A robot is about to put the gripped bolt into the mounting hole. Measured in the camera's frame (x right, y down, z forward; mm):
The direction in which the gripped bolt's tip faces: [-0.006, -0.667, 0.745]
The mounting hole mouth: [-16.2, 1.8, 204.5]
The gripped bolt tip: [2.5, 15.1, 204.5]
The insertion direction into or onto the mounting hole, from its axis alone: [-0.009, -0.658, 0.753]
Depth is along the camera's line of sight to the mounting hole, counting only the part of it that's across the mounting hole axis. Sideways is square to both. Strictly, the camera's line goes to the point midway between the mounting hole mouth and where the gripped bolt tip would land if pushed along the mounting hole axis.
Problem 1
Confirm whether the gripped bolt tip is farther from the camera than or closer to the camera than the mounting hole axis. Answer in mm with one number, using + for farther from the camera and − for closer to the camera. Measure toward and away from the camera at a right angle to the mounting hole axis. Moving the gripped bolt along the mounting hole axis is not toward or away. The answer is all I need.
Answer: 9

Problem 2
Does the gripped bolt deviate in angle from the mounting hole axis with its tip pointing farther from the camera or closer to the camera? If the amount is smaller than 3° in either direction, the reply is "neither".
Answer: neither

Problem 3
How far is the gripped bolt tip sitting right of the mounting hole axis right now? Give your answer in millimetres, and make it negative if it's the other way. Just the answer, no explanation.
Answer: 19

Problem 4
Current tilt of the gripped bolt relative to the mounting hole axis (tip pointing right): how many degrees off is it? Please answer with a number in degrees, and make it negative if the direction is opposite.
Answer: 0
